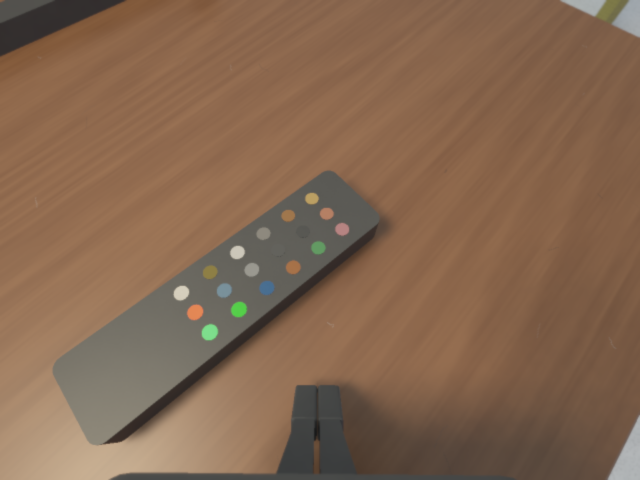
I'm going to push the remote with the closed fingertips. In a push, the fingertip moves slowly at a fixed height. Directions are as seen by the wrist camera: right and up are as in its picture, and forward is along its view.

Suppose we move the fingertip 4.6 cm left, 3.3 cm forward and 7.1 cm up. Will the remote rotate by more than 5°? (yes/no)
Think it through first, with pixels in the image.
The push goes from (317, 394) to (229, 233).
In the image, it goes mostly up.
The center of mass is at (235, 290).
The push's line passes right of the center of mass.
Pushing up, right of the center of mass, turns it counterclockwise.
Answer: yes

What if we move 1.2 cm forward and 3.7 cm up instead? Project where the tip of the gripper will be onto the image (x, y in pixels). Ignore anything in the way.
(317, 304)

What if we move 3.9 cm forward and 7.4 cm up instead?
(317, 227)

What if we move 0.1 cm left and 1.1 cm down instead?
(315, 419)
